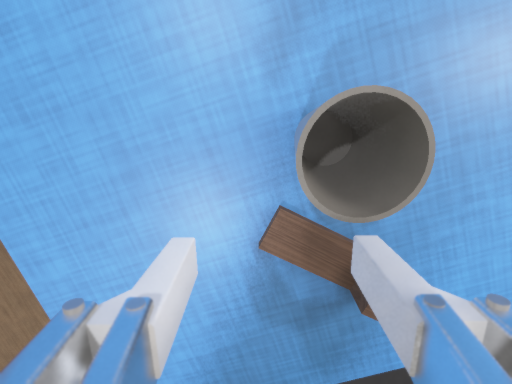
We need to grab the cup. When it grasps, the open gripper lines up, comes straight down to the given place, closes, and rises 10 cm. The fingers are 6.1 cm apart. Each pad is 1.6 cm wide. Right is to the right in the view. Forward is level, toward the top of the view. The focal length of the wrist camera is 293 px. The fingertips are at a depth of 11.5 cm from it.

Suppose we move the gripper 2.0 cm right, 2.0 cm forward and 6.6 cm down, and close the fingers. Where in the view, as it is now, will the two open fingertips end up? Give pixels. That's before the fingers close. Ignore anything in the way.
(250, 170) and (354, 169)

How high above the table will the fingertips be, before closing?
9.8 cm

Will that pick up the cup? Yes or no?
Yes

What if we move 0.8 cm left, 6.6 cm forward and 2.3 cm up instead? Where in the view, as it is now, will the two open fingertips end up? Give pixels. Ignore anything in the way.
(132, 68) and (374, 63)

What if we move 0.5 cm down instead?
(198, 251) and (348, 249)
